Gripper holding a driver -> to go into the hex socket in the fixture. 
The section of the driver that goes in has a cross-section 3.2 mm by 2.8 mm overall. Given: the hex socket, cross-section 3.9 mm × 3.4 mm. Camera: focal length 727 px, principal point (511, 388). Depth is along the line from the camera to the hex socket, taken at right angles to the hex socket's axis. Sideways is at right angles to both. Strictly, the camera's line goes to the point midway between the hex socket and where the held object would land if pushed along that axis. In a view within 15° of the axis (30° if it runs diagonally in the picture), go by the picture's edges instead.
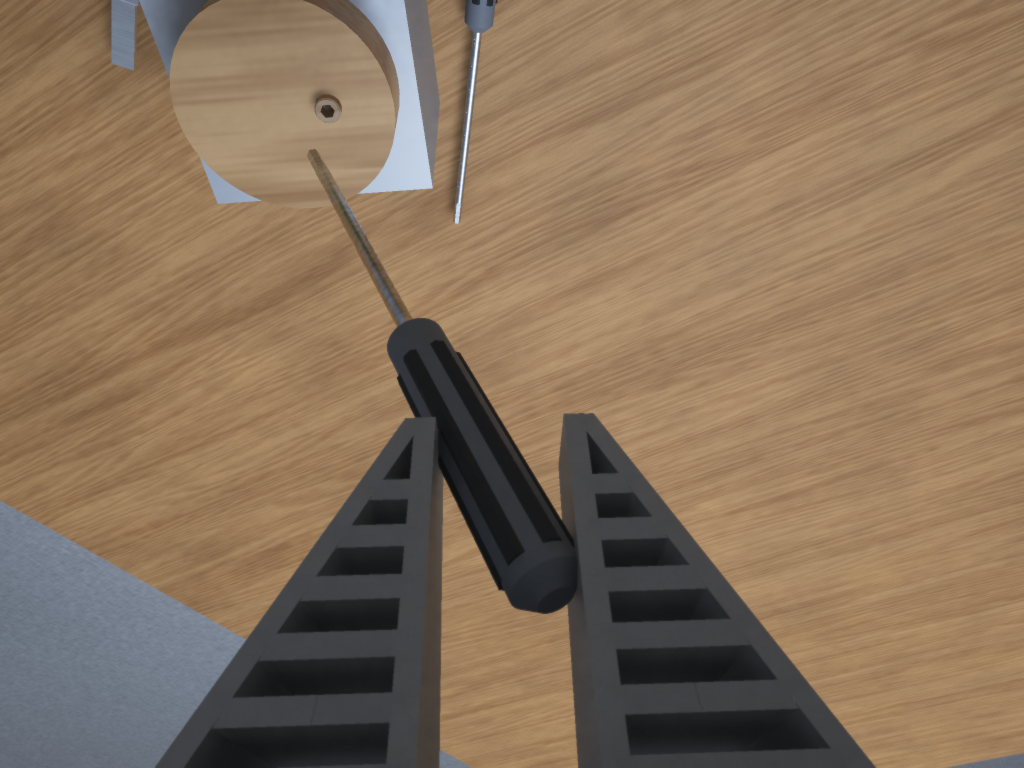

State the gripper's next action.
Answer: Tilt the driver's rear end 18 degrees to the left and 12 degrees further from the camera, pivoting on its leading end. Turn it 3 degrees anticlockwise, as seen from its rear end. Then guide it straight in.

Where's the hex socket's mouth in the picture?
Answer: (327, 111)

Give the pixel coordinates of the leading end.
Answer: (313, 154)

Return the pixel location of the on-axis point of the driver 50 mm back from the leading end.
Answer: (366, 252)

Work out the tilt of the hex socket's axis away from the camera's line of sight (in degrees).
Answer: 26 degrees

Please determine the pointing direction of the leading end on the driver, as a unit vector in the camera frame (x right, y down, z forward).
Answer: [-0.40, -0.62, 0.68]

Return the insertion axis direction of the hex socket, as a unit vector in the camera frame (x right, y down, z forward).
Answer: [-0.03, -0.70, 0.71]

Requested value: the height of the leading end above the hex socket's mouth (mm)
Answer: 25 mm

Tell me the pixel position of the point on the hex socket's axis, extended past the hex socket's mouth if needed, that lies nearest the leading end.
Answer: (312, 154)

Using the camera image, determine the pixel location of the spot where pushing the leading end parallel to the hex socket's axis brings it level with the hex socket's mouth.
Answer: (327, 111)
